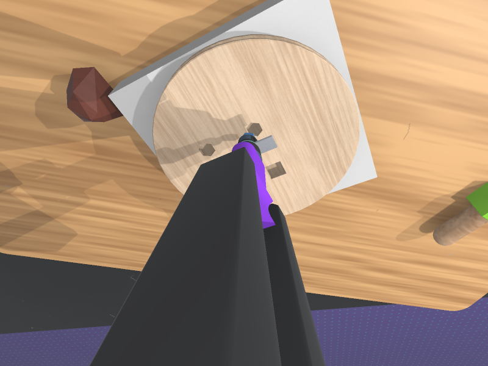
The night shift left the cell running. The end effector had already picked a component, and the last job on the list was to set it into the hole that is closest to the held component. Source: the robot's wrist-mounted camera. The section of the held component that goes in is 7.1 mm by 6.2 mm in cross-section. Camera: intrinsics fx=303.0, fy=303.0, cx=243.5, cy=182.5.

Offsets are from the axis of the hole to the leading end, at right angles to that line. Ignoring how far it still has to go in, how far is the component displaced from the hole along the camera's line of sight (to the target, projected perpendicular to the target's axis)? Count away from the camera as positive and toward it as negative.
+1.7 mm
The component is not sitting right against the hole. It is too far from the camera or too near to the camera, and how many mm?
Too far from the camera, by 1.7 mm.
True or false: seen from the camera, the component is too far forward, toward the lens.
False
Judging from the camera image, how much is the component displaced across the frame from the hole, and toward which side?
2.6 mm toward the left
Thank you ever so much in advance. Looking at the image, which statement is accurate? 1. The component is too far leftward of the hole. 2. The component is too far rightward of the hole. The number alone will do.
1
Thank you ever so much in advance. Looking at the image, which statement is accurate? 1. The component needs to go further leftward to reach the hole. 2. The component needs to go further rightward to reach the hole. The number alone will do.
2
